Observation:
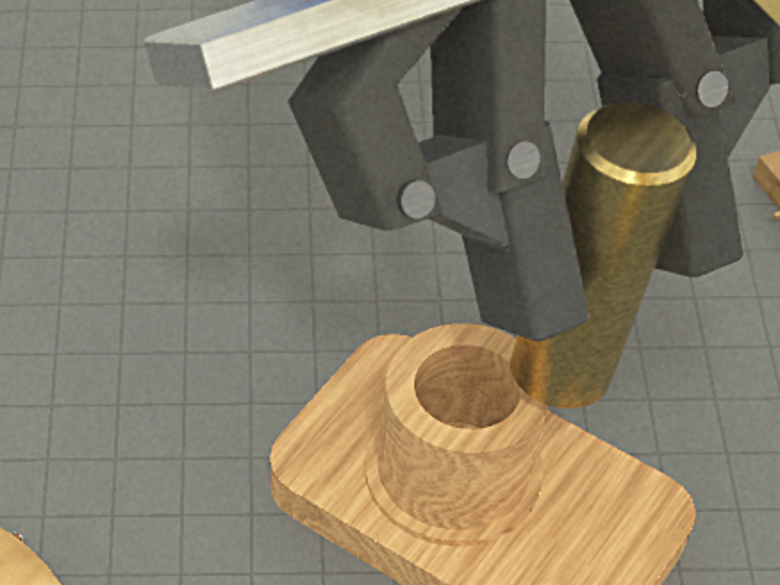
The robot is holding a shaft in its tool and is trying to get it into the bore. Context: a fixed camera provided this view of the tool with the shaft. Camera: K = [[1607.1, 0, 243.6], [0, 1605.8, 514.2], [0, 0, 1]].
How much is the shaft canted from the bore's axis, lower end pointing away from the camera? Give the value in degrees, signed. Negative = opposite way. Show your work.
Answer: If it were straight, the shaft would be seen about 39° from end-on
It's seen about 43° from end-on
Its rear end leans 43 - 39 = 4° farther from the camera, so its lower end points closer to the camera
Final answer: -4
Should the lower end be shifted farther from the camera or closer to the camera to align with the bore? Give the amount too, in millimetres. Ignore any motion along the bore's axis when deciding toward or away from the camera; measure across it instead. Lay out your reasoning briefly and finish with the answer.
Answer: Lower end at (559, 373), bore at (467, 386)
Gap along the axis ≈ 2.5 mm
Pushed straight in, it lands at (557, 383)
Its miss has a component of 19.2 px farther from the camera
Scale that way ≈ 5.22 px/mm
Offset = 19.2 / 5.22 = 3.7 mm
Final answer: 3.7 mm closer
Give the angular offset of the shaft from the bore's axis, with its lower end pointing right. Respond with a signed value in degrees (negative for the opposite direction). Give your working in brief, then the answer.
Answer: Lower end at (559, 373)
30 mm back along its center line: (608, 228)
If it were straight, that would be at (594, 233)
The difference has a component of 13.0 px right
At about 7.6 px/mm, that's 13.0 / 7.6 = 1.7 mm
Its rear end leans asin(1.7 / 30) = 3° that way, so its lower end points left
Final answer: -3
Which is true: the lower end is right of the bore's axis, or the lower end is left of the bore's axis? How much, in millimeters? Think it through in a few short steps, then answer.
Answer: Lower end at (559, 373), bore at (467, 386)
Gap along the axis ≈ 2.5 mm
Pushed straight in, it lands at (557, 383)
Its miss has a component of 87.1 px right
Scale that way ≈ 6.72 px/mm
Offset = 87.1 / 6.72 = 13.0 mm
Final answer: 13.0 mm right
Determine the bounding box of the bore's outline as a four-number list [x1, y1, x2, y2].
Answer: [414, 344, 521, 429]
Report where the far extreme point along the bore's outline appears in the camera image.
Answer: (476, 346)
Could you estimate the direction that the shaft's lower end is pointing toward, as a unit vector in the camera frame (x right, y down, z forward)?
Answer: [-0.06, 0.58, 0.81]
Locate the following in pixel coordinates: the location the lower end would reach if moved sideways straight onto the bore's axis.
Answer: (469, 375)
